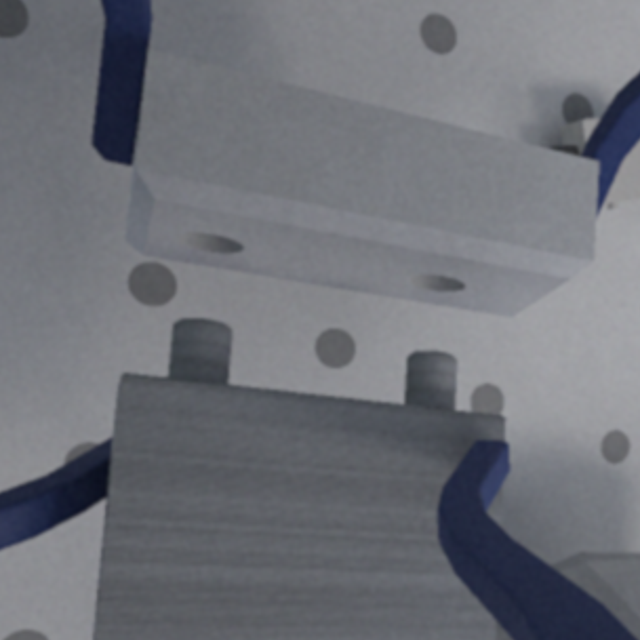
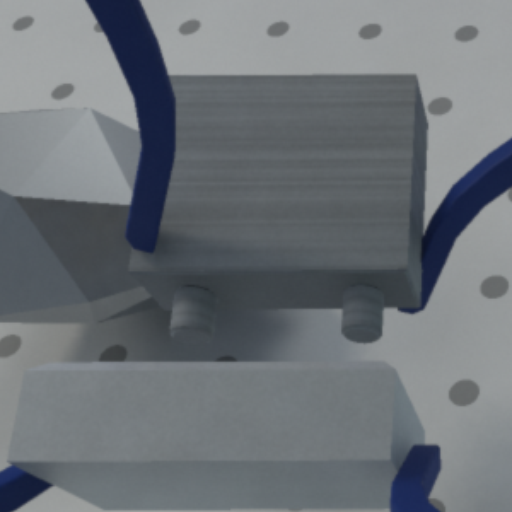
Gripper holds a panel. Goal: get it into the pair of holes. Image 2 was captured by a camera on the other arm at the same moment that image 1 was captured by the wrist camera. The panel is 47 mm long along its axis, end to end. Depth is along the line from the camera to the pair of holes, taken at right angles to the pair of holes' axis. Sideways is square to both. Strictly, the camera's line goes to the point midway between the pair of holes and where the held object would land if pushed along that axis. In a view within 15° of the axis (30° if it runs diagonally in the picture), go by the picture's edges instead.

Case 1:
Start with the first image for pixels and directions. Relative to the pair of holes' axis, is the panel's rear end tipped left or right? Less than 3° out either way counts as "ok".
ok
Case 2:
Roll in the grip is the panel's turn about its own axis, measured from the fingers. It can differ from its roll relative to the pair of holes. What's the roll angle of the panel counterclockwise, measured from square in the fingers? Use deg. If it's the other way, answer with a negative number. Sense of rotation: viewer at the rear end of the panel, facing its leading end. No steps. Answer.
-30
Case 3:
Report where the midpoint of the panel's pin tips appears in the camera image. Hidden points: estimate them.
[323, 339]
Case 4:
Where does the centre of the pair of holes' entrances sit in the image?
[329, 264]
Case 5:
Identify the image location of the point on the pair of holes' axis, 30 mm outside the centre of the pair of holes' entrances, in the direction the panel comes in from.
[310, 495]
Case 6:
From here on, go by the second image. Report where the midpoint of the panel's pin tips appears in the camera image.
[276, 337]
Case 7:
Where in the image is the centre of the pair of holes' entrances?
[270, 393]
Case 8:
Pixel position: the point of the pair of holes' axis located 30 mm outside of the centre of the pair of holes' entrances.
[287, 230]
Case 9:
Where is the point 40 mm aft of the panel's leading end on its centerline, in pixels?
[295, 131]
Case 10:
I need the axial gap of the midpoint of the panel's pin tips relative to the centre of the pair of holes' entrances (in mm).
9.9 mm
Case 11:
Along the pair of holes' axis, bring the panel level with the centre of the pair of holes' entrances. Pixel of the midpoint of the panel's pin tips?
[270, 393]
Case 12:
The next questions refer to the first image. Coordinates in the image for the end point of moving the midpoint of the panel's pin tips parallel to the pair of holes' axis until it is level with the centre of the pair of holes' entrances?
[330, 264]
